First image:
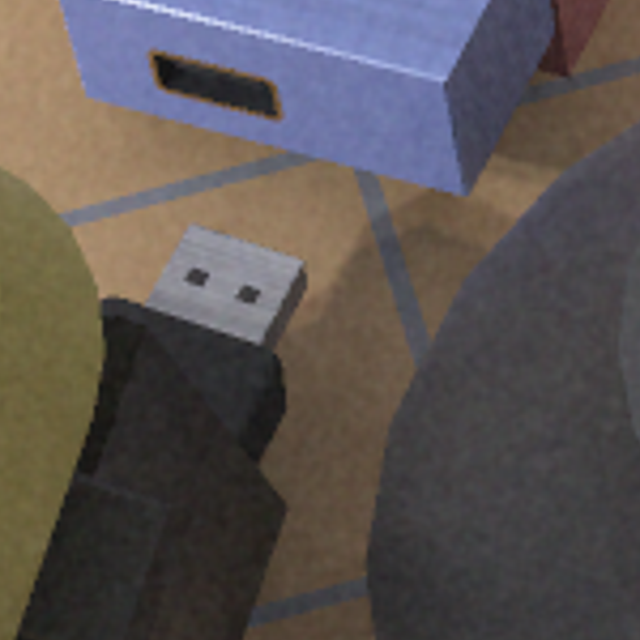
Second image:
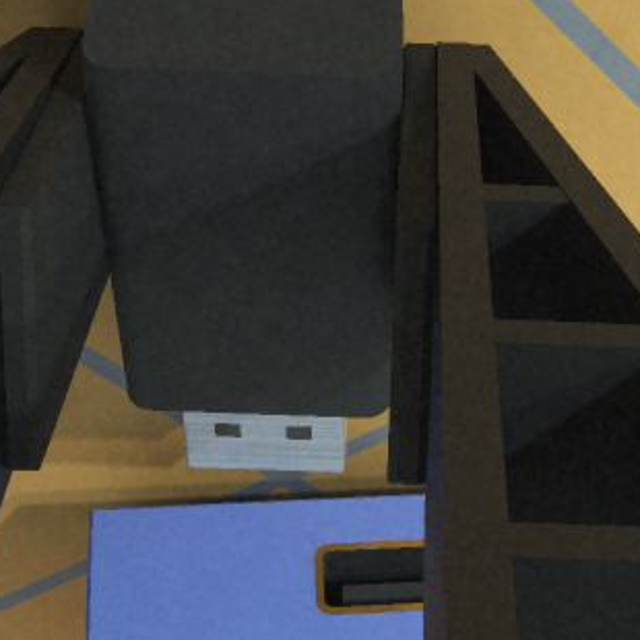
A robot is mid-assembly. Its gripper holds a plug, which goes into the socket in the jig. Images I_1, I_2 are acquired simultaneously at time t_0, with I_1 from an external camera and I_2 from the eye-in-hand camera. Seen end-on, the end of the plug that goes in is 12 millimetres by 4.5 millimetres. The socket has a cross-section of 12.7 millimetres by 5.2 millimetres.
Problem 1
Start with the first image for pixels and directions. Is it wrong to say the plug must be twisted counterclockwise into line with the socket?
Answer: No
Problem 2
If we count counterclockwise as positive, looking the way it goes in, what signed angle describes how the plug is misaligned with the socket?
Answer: -5°
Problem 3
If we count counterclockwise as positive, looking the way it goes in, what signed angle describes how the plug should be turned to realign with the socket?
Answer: 5°
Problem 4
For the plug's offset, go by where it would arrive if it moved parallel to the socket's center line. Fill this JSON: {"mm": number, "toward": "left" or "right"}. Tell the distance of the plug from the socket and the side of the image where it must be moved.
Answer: {"mm": 10.8, "toward": "left"}
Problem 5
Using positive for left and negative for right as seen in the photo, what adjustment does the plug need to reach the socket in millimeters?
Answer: +10.8 mm
